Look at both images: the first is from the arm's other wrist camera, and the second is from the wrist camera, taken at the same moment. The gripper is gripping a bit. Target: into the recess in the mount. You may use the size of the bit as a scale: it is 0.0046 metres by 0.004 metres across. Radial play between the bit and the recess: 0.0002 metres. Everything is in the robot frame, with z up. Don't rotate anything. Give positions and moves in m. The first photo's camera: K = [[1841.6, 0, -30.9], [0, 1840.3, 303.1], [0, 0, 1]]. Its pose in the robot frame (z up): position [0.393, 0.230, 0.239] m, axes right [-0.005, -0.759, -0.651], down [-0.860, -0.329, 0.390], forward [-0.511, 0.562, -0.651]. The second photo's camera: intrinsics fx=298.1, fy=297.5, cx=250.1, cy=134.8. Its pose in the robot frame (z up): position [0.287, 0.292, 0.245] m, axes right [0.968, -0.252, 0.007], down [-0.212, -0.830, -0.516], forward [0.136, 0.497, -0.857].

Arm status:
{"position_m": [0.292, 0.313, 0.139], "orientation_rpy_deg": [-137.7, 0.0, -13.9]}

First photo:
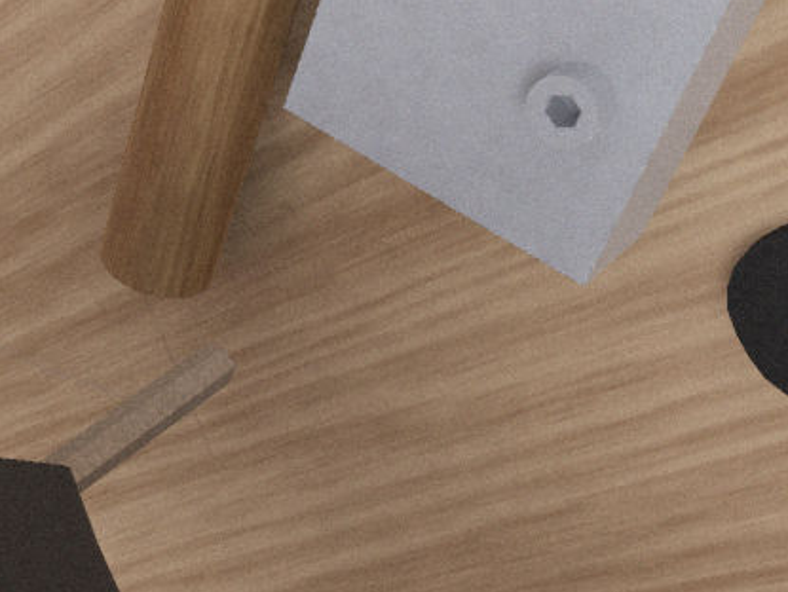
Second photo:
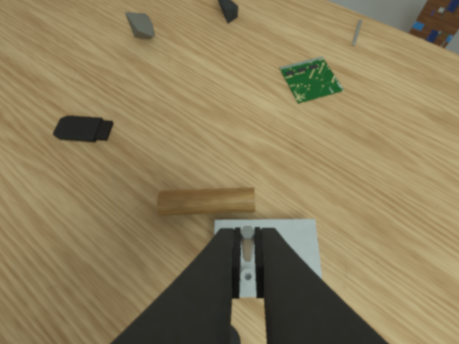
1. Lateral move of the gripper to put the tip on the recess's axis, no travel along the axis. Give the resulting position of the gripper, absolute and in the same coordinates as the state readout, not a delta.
[0.292, 0.313, 0.139]

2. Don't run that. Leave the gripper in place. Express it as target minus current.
[0.000, 0.000, 0.000]
